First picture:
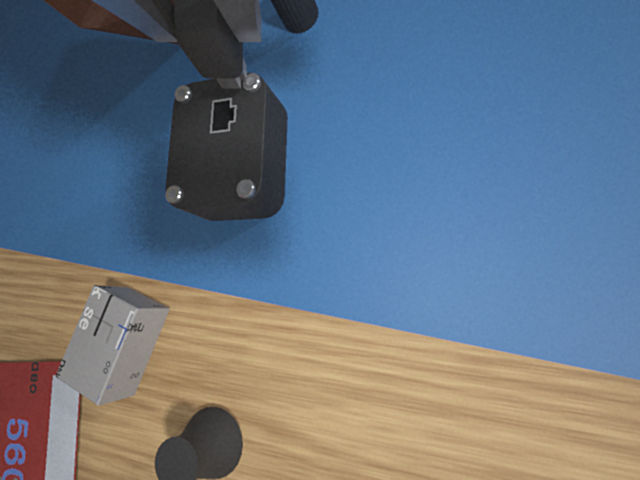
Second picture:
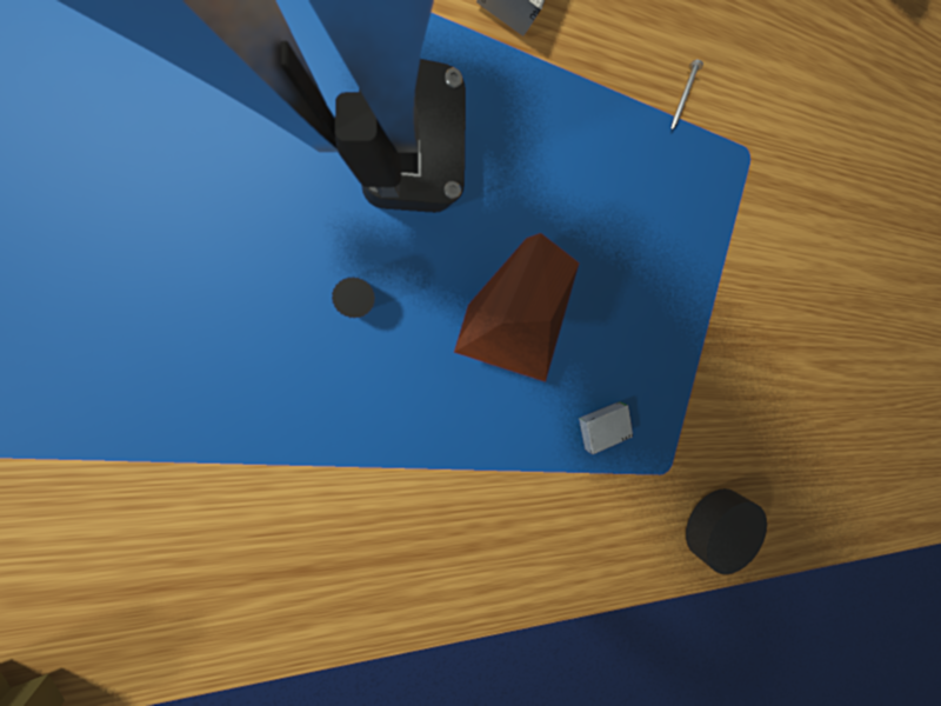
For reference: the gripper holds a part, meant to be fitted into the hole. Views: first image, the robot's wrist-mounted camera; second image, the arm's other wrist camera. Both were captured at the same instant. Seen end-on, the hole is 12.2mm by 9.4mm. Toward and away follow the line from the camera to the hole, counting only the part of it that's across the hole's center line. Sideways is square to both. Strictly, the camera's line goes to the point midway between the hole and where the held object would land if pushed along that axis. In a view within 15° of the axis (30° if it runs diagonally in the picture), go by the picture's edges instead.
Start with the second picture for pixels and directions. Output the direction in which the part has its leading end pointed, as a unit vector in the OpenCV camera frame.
[0.00, 0.00, 1.00]
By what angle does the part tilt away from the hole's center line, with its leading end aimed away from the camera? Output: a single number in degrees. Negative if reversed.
-3
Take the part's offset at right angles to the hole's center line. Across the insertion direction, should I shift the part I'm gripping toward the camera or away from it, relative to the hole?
I should shift it away from the camera.
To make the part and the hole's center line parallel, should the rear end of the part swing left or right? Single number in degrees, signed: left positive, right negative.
-20
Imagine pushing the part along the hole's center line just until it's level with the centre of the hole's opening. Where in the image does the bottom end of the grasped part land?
[389, 186]
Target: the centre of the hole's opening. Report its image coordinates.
[409, 157]
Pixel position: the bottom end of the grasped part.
[390, 182]
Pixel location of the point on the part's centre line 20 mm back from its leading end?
[376, 154]
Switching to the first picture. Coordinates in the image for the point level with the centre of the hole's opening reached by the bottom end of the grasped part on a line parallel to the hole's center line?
[241, 84]
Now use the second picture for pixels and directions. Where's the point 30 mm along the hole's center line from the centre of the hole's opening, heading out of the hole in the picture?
[421, 128]
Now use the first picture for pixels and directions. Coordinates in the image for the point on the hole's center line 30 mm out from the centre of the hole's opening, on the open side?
[169, 69]
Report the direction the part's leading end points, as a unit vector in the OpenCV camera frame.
[0.00, 0.00, 1.00]
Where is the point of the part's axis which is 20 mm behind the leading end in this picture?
[216, 45]
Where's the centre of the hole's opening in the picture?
[221, 115]
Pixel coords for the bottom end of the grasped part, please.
[231, 73]
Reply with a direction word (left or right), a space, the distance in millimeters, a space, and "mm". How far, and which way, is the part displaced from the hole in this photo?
right 14 mm
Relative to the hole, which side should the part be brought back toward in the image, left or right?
Left
